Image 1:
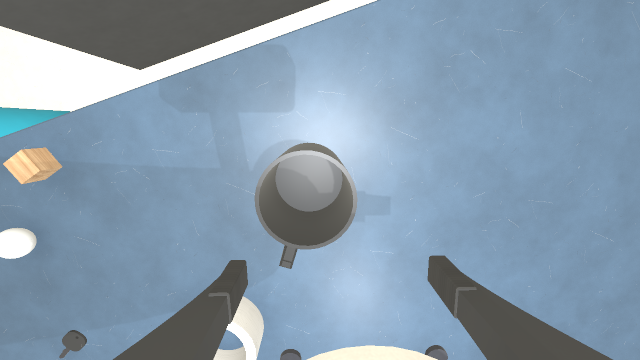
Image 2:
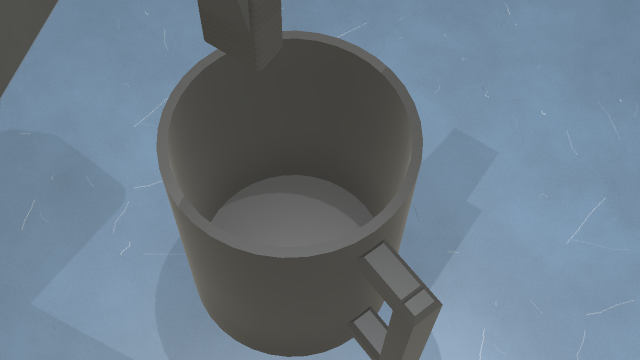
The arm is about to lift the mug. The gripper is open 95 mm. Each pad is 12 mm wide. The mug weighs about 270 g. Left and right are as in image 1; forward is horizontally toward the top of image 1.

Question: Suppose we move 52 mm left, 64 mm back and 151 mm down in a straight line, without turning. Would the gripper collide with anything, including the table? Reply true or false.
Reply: false
